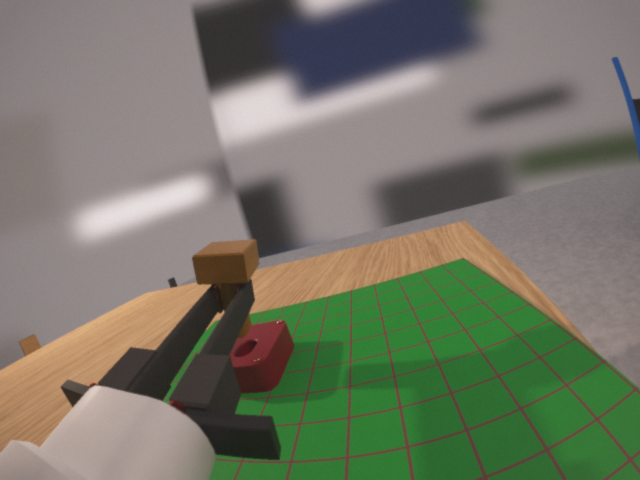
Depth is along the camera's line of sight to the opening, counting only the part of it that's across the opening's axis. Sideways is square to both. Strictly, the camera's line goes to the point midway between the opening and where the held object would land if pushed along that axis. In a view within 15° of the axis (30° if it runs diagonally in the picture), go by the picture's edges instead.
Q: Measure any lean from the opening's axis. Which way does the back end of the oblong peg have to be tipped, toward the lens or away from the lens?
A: Away from the lens

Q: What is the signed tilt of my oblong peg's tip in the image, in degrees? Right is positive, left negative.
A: -9.4°

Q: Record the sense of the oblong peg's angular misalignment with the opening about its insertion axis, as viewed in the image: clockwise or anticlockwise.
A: anticlockwise

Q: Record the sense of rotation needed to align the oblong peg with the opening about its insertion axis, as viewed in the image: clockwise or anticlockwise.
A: clockwise

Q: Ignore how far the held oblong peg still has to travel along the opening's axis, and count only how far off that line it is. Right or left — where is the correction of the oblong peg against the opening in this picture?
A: Left

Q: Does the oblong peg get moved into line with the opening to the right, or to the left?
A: left

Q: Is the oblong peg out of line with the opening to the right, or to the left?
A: right
